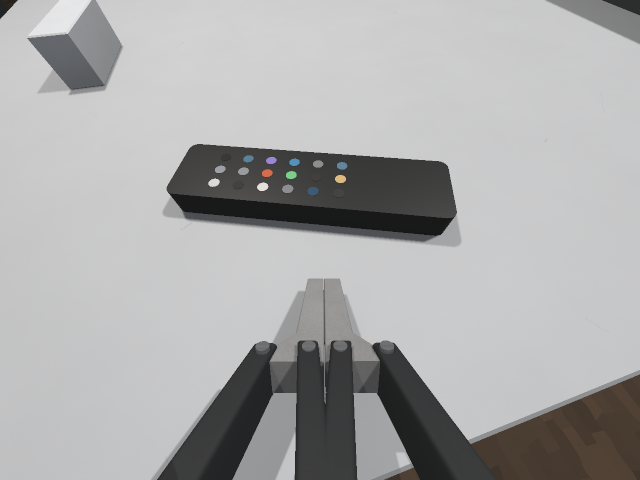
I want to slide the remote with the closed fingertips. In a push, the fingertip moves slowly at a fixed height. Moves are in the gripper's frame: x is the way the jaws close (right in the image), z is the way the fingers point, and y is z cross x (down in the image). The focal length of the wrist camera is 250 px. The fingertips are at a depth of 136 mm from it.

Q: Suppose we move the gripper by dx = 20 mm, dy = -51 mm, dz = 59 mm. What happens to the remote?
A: It slides, and turns counterclockwise by about 25° (seen from above).
